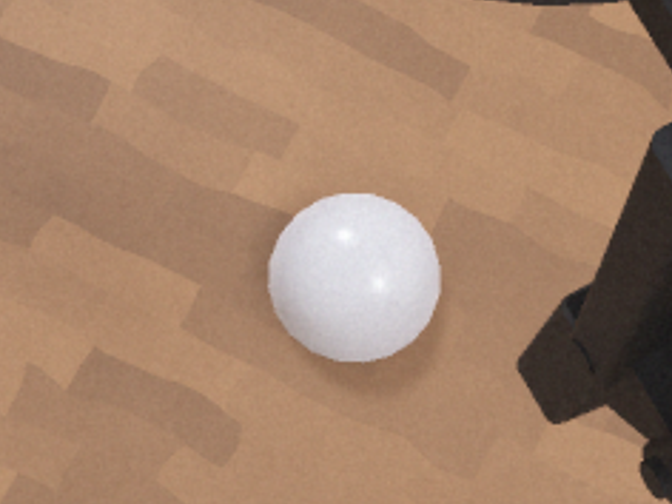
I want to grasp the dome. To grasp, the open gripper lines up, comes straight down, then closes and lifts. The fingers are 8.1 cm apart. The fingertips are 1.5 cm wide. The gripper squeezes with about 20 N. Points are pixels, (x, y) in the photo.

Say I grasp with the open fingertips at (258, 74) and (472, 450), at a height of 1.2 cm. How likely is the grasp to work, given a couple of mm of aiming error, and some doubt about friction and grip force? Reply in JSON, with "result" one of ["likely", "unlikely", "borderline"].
{"result": "unlikely"}
